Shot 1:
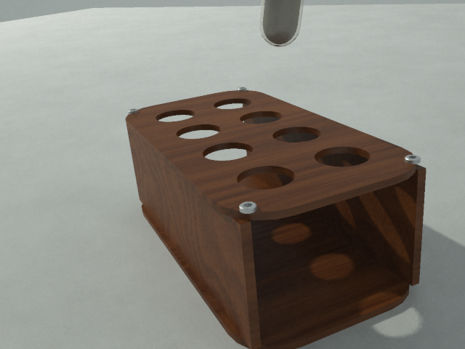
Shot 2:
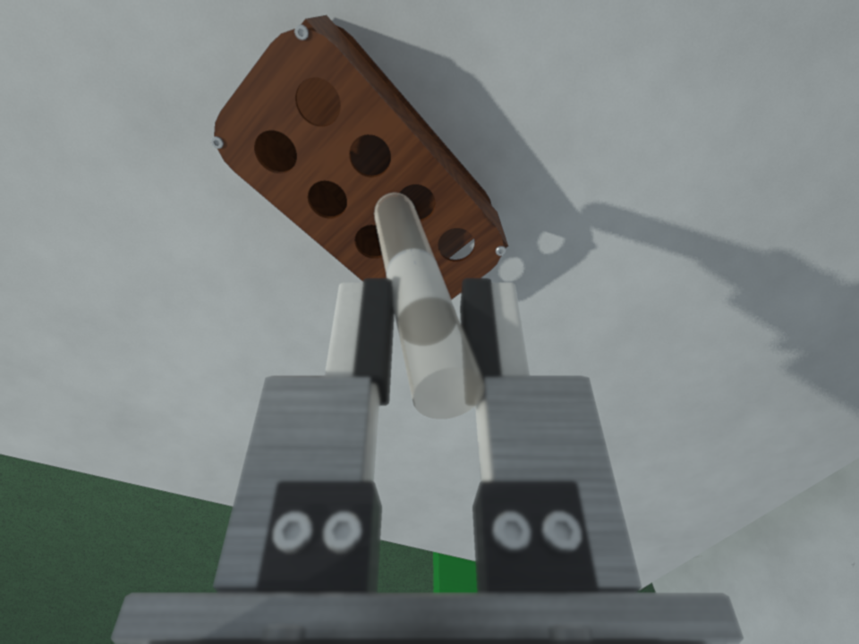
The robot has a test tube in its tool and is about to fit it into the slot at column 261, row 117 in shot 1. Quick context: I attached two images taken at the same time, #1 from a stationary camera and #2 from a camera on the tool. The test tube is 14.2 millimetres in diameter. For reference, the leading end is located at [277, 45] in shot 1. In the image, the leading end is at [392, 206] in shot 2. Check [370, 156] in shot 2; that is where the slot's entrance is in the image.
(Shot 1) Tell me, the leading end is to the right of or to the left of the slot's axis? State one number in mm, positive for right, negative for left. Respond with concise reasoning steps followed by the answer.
Leading end at [277, 45], slot at [261, 117]
Gap along the axis ≈ 29.0 mm
Pushed straight in, it lands at [281, 124]
Its miss has a component of 20.2 px right
Scale that way ≈ 2.61 px/mm
Offset = 20.2 / 2.61 = 7.7 mm
=> 7.7

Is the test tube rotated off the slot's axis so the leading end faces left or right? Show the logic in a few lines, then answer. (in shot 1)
Leading end at [277, 45]
10 mm back along its center line: [281, 16]
If it were straight, that would be at [276, 16]
The difference has a component of 4.9 px right
At about 2.93 px/mm, that's 4.9 / 2.93 = 1.7 mm
Its back end leans asin(1.7 / 10) = 10° that way, so its leading end points left
=> left

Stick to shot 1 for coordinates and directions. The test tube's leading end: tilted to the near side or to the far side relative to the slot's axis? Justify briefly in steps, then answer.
If it were straight, the test tube would be seen about 81° from end-on
It's seen about 78° from end-on
Its back end leans 81 - 78 = 3° to the near side, so its leading end points to the far side
=> far side

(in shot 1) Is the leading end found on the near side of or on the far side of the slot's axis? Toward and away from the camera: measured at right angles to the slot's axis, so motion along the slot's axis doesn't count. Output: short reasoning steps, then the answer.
Shot 1: leading end at [277, 45], slot at [261, 117]
Shot 2: leading end at [392, 206], slot at [370, 156]
Let g be the gap along the axis, d the offset away from shot 1's camera, and s the offset to the right in shot 1
s ≈ 7.7 mm
In shot 1 it looks 24.4 mm out along the axis: 0.96 g + 0.29 d - 0.01 s = 24.4
In shot 2 it looks 12.6 mm out along the axis: 0.3 g - 0.74 d - 0.6 s = 12.6
Solving: g = 29.0 mm, d = -11.5 mm
=> near side
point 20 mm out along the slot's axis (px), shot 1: [257, 66]
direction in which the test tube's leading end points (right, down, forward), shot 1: [-0.08, 0.89, 0.45]
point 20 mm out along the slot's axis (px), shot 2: [364, 172]
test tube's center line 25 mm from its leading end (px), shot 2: [401, 236]
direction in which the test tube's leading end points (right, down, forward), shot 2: [-0.18, -0.59, 0.78]
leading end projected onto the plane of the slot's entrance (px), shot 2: [397, 179]

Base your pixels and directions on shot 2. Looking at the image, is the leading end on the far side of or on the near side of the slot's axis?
far side
